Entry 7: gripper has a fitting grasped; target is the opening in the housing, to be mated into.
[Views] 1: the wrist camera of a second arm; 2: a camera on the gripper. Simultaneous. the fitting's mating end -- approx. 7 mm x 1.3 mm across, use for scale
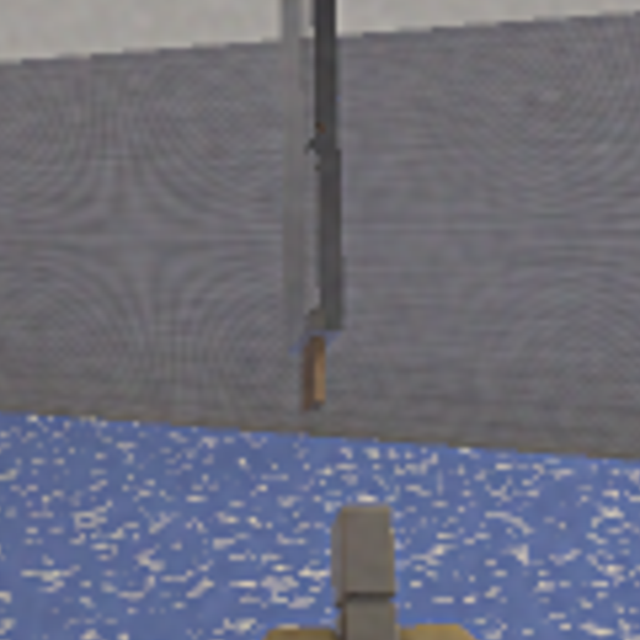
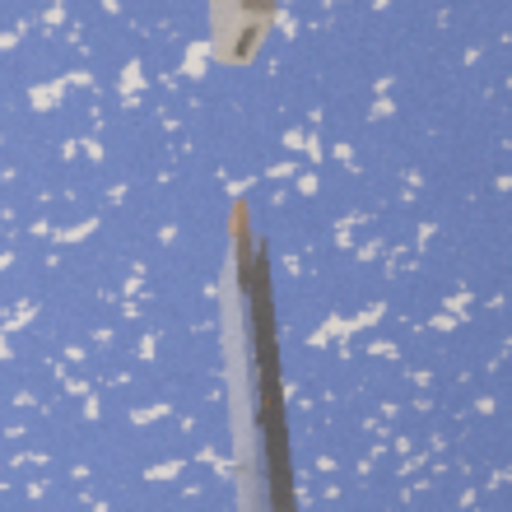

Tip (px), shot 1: [315, 407]
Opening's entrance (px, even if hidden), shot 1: [359, 515]
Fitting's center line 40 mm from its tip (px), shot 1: [308, 55]
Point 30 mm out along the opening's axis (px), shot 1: [344, 216]
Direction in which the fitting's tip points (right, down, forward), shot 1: [0.00, 0.97, -0.25]
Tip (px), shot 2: [236, 211]
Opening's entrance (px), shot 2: [245, 40]
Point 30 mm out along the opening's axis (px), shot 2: [270, 260]
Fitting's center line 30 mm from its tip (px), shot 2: [258, 431]
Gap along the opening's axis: 14.7 mm
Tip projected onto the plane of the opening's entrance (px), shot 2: [226, 114]
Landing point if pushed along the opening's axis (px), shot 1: [321, 545]

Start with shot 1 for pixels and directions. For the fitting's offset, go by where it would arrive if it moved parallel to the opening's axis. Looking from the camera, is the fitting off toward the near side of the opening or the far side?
Far side

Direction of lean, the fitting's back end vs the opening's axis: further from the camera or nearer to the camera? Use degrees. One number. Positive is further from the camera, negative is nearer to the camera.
-3

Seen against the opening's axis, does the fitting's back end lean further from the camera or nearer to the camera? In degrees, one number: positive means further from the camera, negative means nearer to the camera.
-3

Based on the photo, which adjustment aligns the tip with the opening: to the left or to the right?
Right

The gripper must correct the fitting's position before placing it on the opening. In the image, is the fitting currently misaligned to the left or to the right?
To the left

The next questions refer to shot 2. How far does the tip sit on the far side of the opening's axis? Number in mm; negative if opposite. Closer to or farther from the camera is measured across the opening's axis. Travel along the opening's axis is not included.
15.7

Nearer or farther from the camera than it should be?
farther

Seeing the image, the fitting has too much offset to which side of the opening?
The left
